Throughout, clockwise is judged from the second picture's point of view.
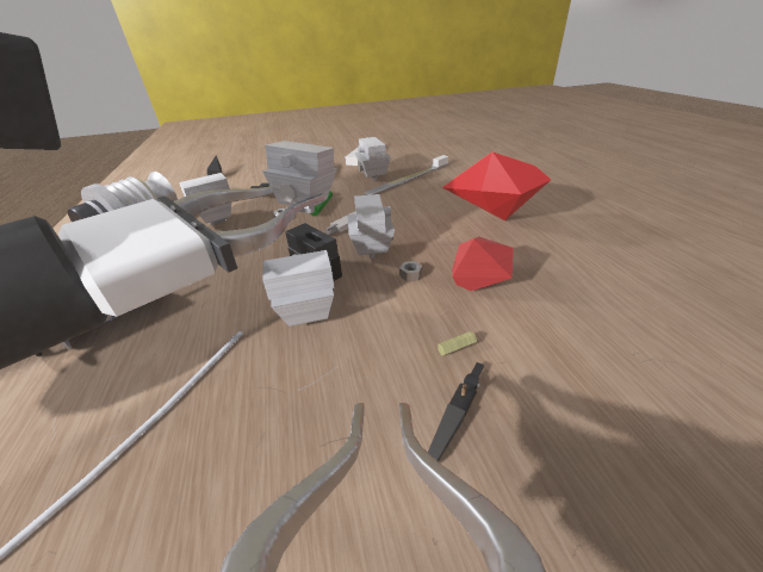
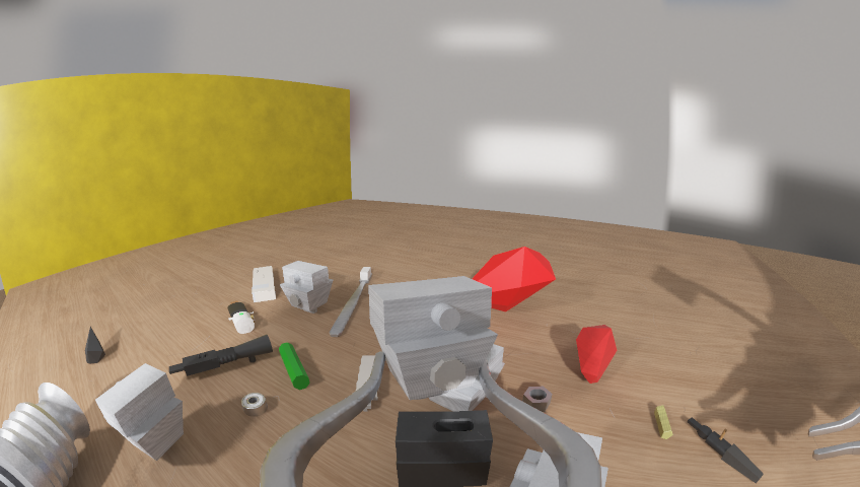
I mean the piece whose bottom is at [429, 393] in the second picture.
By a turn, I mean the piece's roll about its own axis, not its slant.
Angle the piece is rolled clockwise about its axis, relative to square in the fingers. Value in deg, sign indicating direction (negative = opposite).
-22.9

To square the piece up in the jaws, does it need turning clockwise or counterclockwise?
clockwise
